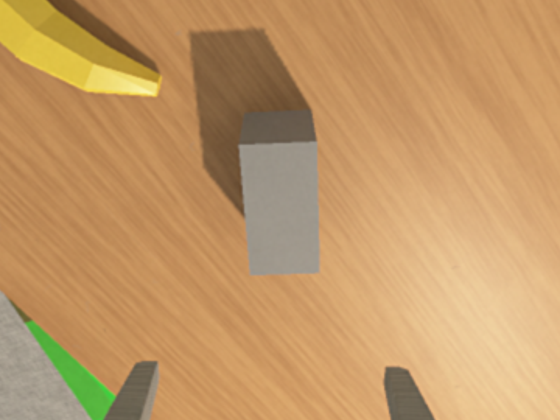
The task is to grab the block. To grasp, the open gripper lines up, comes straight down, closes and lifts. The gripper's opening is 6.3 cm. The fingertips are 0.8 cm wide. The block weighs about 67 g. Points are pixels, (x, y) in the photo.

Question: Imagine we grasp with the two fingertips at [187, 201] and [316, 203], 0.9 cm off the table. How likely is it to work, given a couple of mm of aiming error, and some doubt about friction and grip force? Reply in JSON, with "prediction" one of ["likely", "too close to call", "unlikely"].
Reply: {"prediction": "too close to call"}
